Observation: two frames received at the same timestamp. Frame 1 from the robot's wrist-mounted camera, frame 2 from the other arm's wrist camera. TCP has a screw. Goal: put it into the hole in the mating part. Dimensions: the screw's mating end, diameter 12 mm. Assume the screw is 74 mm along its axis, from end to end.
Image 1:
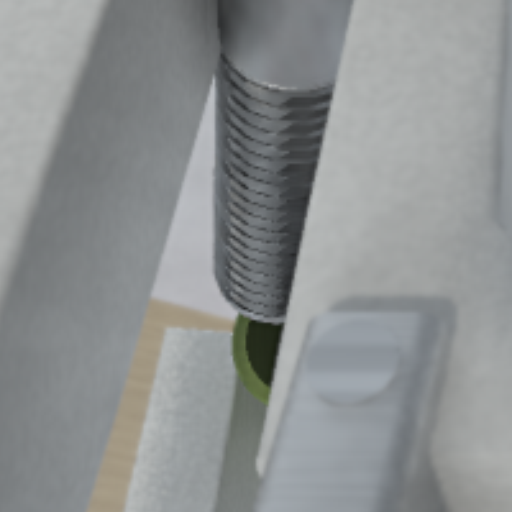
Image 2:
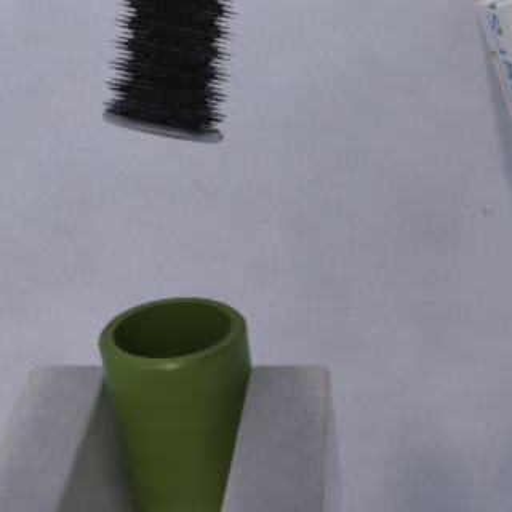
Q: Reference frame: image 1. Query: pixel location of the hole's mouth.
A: (306, 334)
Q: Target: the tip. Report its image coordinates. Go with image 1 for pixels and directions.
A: (279, 267)
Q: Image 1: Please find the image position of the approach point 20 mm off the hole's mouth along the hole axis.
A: (258, 291)
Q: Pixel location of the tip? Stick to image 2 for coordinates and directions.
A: (163, 131)
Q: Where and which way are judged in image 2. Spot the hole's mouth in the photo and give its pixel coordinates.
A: (172, 329)
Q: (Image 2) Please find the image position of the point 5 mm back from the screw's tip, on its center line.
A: (169, 78)
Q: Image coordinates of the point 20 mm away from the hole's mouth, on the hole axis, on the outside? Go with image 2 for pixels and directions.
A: (141, 147)
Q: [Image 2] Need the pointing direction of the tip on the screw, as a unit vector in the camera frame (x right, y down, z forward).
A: [-0.20, 0.93, 0.31]
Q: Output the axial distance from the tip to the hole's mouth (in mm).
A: 21
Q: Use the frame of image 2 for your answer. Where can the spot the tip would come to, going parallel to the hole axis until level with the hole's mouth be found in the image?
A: (193, 319)
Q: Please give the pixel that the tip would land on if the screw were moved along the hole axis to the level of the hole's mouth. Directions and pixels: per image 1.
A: (327, 314)
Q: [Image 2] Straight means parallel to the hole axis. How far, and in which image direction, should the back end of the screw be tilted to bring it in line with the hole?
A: 15.8° to the left
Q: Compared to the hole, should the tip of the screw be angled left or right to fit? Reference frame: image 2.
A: Right.
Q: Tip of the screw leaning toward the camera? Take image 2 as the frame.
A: Yes
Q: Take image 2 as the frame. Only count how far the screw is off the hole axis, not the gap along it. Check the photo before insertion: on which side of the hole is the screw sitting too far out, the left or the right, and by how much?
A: The right, 2 mm
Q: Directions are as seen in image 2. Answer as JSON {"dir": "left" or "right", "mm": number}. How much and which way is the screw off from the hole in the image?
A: {"dir": "right", "mm": 2}
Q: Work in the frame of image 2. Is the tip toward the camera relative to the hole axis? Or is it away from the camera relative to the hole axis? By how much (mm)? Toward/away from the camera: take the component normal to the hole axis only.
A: 2 mm away
